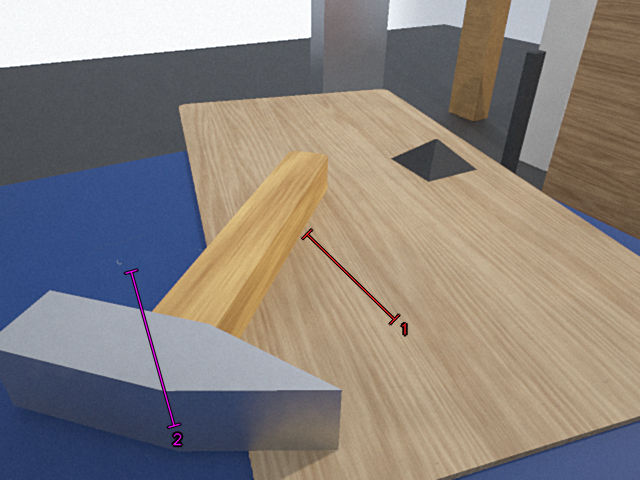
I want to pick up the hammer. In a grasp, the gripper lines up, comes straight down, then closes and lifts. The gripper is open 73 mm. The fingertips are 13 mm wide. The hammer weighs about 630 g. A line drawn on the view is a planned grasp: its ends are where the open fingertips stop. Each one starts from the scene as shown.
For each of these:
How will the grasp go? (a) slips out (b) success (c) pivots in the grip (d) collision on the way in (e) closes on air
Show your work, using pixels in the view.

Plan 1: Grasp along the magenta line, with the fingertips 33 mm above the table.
Open fingertips: [131, 271] and [174, 425]
Way in: clear.
Between the pads: nothing. They close 4 mm short of it.
Answer: e

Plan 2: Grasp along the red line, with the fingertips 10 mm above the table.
Open fingertips: [307, 234] and [394, 319]
Way in: a finger hits the hammer at [291, 213].
Answer: d
